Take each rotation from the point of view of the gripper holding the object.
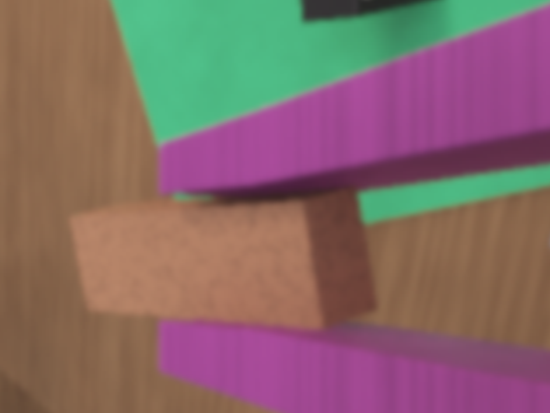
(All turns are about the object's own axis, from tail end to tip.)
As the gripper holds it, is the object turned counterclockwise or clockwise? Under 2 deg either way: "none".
Counterclockwise
